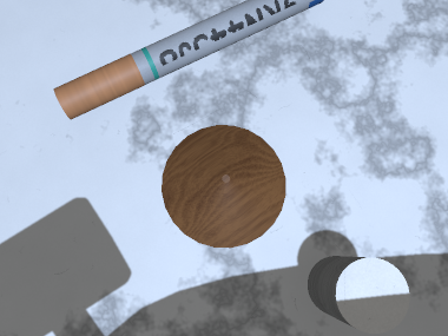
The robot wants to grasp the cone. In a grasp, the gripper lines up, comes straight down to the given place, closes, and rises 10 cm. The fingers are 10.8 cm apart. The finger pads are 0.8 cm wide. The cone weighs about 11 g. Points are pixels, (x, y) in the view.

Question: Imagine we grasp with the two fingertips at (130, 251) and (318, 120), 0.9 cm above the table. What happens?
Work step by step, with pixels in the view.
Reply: Way in: clear.
The fingers overlap it by 0.9 cm from their tips.
They meet a corner or a slope.
That's too steep for friction to hold.
Answer: It slips out of the fingers as they lift.
